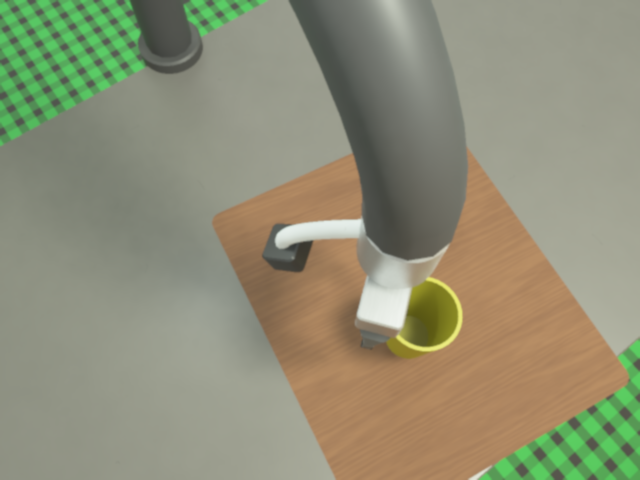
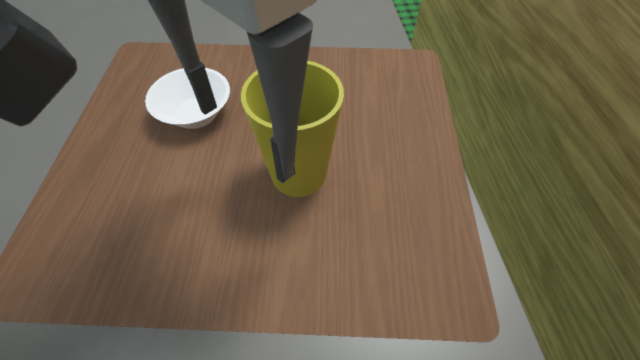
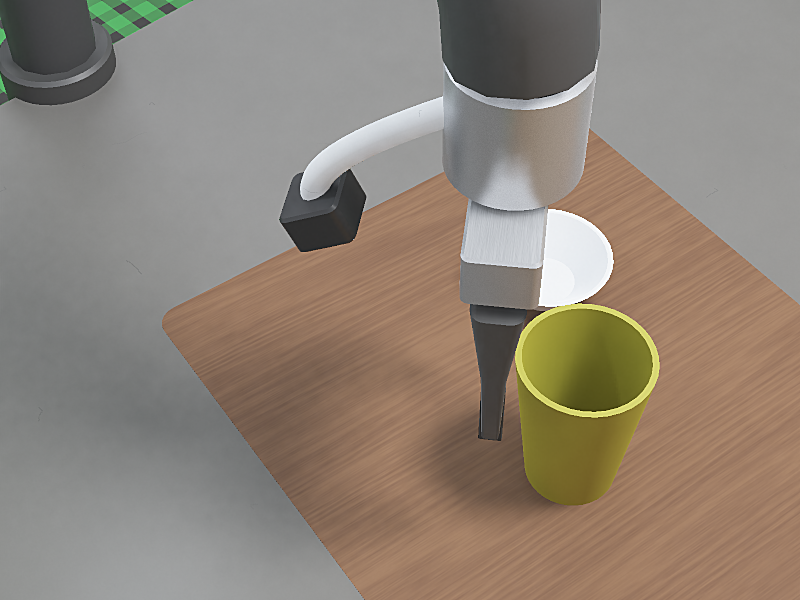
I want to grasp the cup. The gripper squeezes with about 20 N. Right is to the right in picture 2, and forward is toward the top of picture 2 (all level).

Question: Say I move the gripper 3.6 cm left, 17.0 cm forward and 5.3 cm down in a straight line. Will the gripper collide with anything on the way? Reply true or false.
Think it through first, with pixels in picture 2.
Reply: Path of the gripper's tip: [245, 140] to [238, 56]
Height above the table: 8.7 cm to 3.5 cm
After 2.2 cm, a finger hits the cup at [283, 129].
Answer: true
